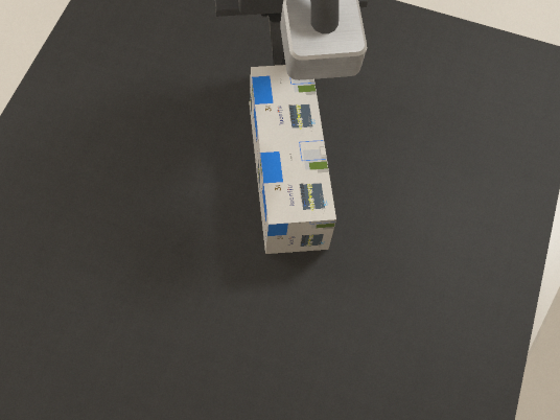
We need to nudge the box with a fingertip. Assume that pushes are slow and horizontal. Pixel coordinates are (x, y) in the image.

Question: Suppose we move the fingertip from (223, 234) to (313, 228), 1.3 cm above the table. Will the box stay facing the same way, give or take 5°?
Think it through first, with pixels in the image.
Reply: In the image, it goes mostly right.
The center of mass is at (289, 156). Projected to the push's height, it's at (288, 163).
The push's line passes below the center of mass.
Pushing right, below the center of mass, turns it counterclockwise.
Answer: No
